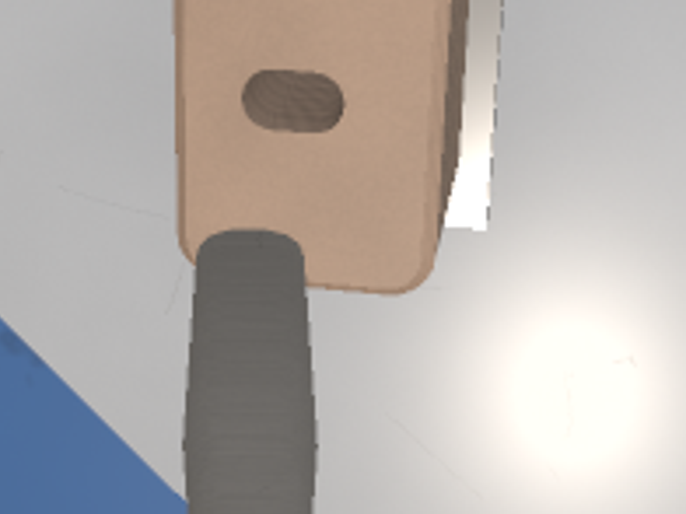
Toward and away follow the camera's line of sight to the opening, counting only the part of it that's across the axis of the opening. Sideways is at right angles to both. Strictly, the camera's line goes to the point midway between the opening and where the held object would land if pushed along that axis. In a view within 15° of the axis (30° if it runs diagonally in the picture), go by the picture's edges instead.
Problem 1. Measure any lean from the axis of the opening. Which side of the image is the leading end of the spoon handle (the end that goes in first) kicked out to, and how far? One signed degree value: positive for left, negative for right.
11°

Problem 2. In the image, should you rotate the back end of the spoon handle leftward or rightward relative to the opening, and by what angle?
Leftward, 11°

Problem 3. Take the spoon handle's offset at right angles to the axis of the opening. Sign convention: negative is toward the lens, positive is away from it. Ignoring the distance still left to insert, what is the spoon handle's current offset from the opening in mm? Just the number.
7.7
